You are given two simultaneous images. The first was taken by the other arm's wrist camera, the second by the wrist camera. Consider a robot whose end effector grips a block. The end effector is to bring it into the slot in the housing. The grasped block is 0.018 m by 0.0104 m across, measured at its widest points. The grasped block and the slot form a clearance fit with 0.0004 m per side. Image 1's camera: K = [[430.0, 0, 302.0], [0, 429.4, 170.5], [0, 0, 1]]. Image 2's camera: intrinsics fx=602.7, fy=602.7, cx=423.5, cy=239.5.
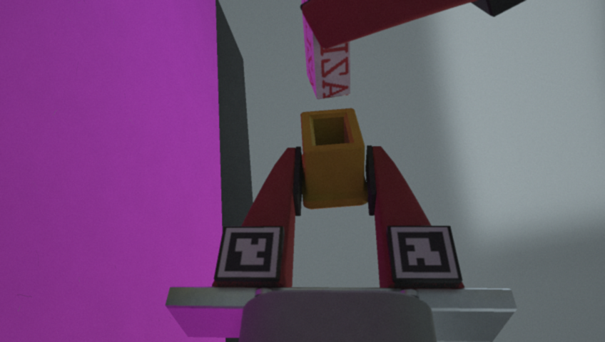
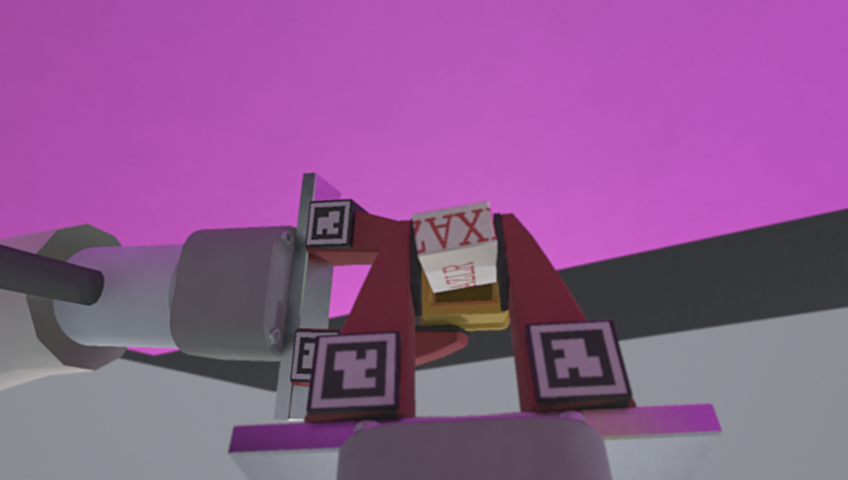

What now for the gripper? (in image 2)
Roll the block 7° clockwise, as seen from its rear end. Then guide it straight in.

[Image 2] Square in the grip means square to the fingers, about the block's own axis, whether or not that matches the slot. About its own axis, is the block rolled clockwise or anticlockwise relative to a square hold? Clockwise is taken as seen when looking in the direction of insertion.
Anticlockwise
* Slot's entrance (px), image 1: (330, 127)
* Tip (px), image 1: (327, 85)
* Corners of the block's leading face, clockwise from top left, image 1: (308, 76), (336, 72), (348, 95), (318, 99)
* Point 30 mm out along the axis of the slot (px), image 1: (326, 41)
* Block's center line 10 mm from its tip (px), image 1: (326, 55)
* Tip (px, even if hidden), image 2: (461, 270)
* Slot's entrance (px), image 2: (462, 283)
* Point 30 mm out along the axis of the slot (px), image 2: (460, 258)
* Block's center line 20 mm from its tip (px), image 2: (458, 251)
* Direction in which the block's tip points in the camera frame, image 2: [0.11, 0.30, 0.95]
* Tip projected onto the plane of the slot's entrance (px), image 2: (462, 282)
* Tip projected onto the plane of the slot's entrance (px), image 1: (329, 128)

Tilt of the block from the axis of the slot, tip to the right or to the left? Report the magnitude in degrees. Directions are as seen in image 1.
0°
